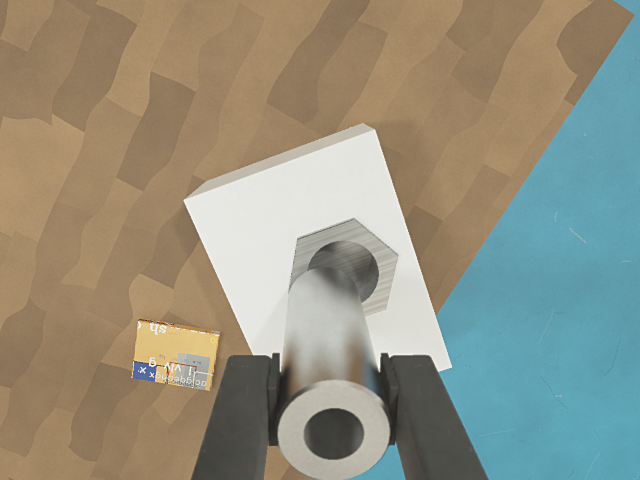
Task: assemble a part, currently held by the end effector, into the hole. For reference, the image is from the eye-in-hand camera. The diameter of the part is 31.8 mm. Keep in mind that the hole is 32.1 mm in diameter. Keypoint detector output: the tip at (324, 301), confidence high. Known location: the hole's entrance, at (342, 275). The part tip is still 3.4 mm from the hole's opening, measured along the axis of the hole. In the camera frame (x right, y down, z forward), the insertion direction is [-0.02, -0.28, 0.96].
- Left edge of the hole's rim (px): (307, 279)
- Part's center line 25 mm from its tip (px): (325, 326)
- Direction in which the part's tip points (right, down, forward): [-0.02, -0.28, 0.96]
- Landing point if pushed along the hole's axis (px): (323, 298)
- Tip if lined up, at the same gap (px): (343, 277)
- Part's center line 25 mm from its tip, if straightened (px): (325, 326)
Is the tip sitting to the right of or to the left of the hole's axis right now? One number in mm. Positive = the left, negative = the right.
+10
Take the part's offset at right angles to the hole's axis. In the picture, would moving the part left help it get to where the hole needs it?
No
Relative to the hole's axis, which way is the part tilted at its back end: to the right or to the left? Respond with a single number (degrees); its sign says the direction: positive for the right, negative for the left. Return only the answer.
0
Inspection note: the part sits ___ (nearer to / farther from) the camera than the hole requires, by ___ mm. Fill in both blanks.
Farther from, 10 mm
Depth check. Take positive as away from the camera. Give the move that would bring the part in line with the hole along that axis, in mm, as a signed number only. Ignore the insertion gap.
-10
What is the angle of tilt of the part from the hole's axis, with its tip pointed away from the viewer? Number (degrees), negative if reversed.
0
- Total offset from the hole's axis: 14 mm
